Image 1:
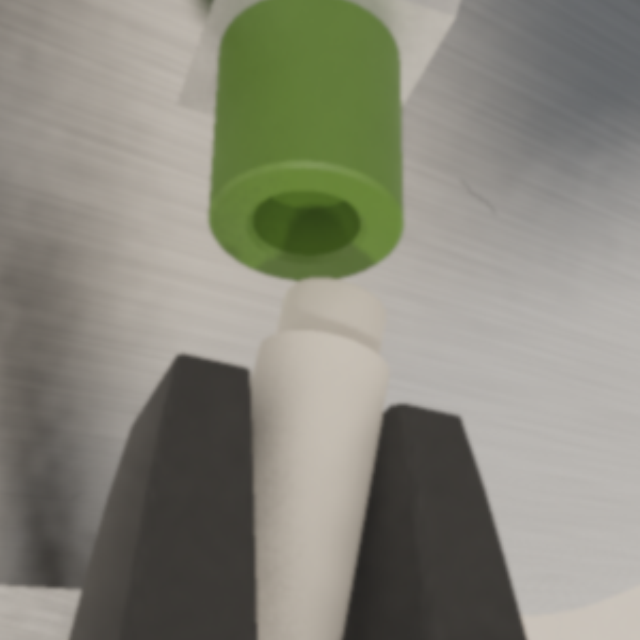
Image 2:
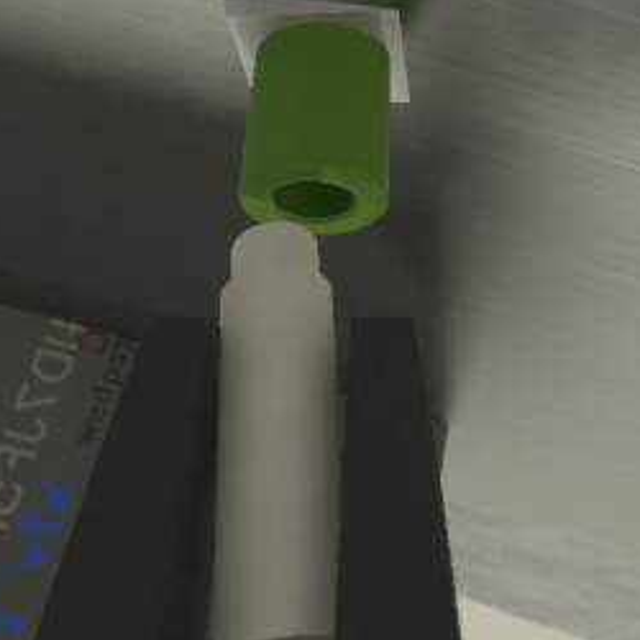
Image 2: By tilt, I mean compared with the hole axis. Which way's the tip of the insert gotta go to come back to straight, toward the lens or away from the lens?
Toward
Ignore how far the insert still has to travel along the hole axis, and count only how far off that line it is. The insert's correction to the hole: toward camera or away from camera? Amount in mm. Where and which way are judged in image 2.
Away from camera, 1 mm.
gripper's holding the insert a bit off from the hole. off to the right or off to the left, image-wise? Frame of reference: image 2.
to the left
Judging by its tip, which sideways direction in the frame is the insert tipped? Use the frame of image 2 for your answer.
Left
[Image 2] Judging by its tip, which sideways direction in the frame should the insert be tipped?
Right
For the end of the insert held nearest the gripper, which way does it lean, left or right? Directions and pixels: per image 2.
right
